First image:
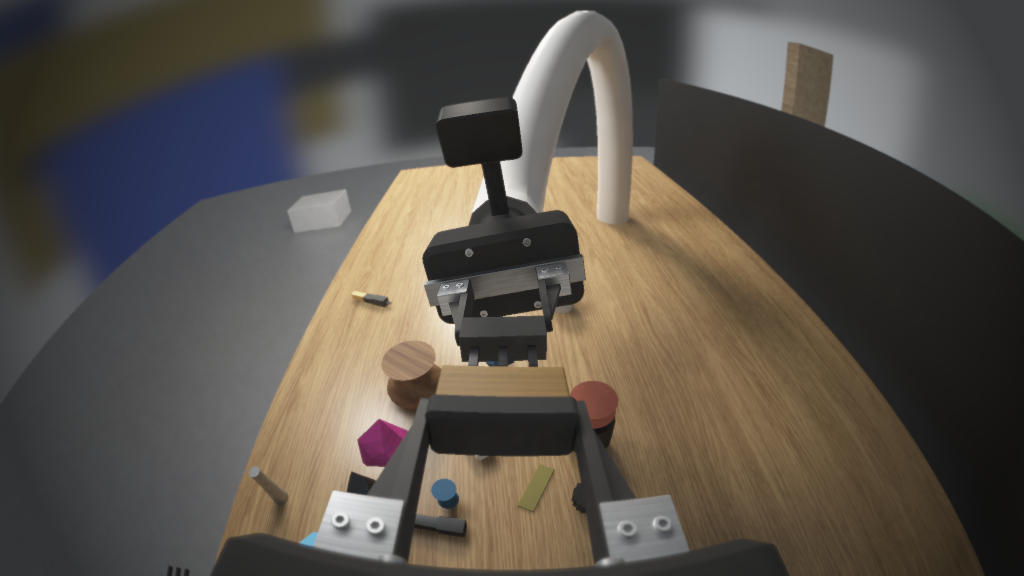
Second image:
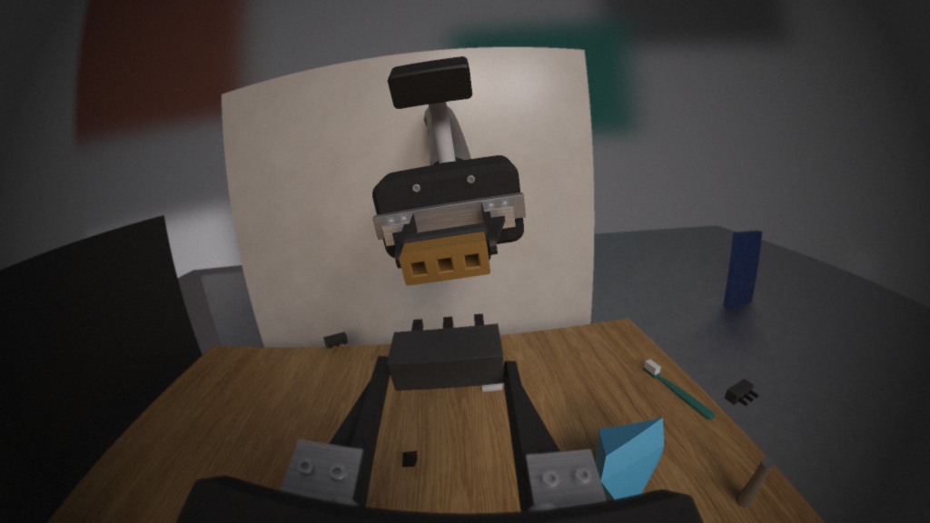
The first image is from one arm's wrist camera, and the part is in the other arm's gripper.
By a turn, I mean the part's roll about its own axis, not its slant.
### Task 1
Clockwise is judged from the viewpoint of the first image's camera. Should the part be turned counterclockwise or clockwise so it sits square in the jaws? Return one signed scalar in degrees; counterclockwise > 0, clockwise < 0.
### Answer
+9

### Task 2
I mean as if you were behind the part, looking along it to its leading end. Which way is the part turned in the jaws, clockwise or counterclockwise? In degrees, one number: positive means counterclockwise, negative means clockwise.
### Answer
+9
